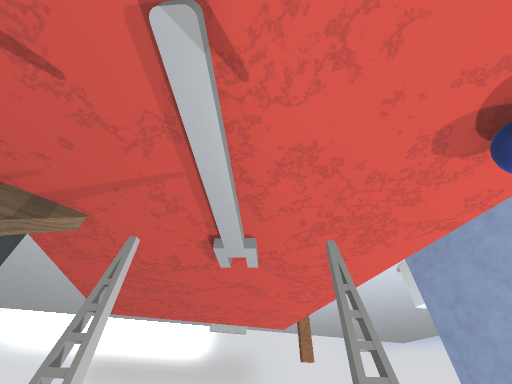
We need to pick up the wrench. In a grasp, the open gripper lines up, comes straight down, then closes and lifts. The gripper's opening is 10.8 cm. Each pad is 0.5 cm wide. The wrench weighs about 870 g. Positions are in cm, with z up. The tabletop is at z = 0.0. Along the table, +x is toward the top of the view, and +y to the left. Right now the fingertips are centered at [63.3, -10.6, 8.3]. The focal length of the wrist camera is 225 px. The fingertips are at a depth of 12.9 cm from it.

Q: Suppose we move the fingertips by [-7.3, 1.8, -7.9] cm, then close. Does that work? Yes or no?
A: Yes

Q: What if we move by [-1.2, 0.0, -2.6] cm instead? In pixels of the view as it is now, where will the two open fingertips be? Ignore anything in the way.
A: [159, 215] and [315, 218]

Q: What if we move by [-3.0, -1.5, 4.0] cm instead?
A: [160, 329] and [355, 335]

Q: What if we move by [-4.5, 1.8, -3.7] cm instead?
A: [154, 227] and [283, 229]

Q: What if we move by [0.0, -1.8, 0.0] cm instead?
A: [169, 239] and [357, 243]

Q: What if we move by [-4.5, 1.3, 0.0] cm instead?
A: [145, 270] and [294, 274]

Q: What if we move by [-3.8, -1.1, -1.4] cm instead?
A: [179, 248] and [325, 251]

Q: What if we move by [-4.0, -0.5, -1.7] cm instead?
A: [174, 245] and [316, 249]

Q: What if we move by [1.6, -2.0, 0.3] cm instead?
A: [163, 228] and [375, 232]
